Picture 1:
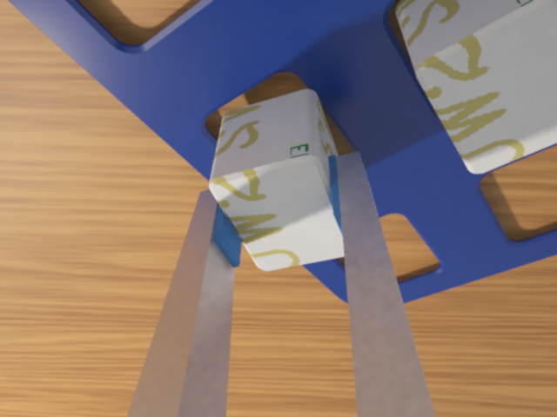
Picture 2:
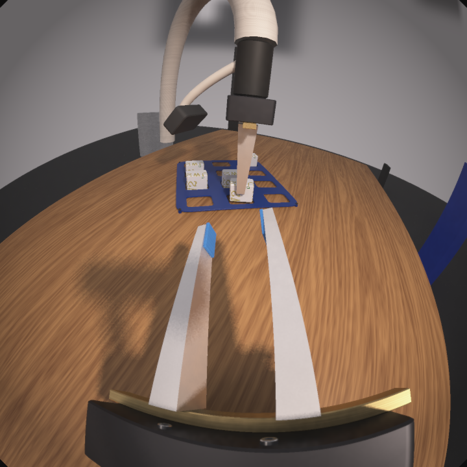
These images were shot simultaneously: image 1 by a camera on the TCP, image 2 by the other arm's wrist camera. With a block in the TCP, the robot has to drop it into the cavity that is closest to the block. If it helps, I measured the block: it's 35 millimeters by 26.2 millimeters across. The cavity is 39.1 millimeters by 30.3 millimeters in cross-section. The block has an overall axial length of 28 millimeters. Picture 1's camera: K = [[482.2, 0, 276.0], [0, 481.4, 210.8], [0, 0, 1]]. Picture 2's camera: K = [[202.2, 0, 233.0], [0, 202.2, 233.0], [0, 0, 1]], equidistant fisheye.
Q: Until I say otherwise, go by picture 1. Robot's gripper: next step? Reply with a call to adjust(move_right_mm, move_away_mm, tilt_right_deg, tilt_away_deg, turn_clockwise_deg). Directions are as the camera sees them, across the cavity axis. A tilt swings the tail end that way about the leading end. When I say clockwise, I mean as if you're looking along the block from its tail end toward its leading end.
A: adjust(-0.9, -0.8, 1, 2, -15)
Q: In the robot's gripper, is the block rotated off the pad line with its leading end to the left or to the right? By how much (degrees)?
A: 0.5 degrees right
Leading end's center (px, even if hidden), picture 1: (287, 149)
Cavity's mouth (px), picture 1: (284, 145)
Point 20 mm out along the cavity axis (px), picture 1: (283, 196)
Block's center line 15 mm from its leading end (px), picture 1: (286, 185)
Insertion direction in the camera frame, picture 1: [0.02, -0.74, 0.68]
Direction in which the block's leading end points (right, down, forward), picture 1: [0.04, -0.71, 0.70]
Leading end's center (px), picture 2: (240, 197)
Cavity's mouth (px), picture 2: (240, 198)
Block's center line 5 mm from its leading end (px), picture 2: (241, 195)
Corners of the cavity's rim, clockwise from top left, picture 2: (226, 194), (249, 193), (255, 202), (230, 204)
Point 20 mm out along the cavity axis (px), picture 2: (241, 187)
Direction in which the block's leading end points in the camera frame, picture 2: [-0.04, 0.78, 0.63]
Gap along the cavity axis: 0.0010 m
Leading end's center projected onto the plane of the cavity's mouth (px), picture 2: (240, 198)
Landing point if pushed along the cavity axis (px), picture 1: (287, 147)
